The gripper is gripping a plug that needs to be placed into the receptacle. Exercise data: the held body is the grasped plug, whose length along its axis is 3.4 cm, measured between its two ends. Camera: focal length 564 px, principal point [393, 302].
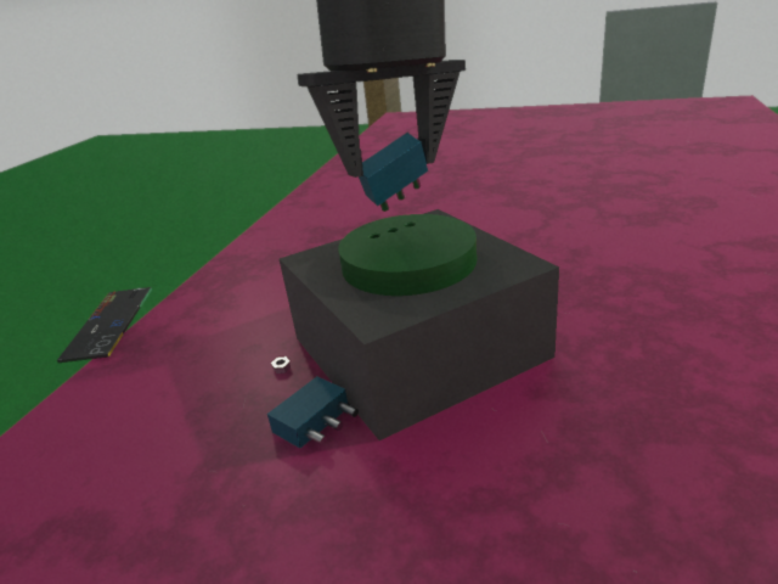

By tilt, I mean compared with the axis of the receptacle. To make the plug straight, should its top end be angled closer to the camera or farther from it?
It should be angled farther from the camera.
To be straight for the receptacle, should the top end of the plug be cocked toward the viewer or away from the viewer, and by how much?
Away from the viewer, 25°
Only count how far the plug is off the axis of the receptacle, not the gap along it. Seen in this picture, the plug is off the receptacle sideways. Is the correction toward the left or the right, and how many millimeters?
Toward the left, 7.4 mm
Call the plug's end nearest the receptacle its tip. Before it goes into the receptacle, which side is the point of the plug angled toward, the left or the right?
It's angled toward the right.
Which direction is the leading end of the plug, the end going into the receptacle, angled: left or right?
right
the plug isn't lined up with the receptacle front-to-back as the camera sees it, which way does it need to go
forward, toward the camera
